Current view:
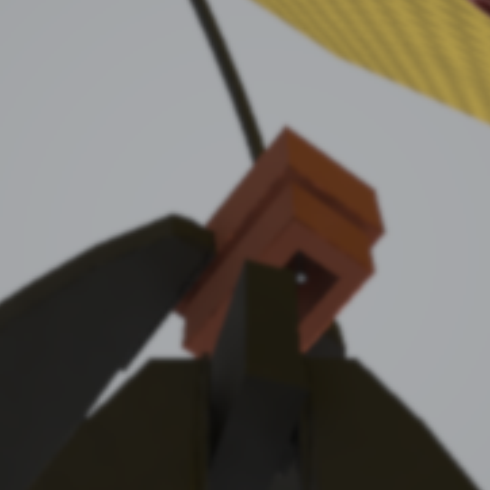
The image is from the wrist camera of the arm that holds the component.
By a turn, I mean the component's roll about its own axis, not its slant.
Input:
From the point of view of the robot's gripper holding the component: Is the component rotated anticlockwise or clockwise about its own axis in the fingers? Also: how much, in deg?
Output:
clockwise, 16.9°
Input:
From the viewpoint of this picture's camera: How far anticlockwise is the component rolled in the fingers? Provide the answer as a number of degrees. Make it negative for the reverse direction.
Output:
-16.9
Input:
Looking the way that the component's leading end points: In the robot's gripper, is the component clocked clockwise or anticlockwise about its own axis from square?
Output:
clockwise
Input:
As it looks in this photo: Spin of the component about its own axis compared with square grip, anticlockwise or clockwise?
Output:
clockwise
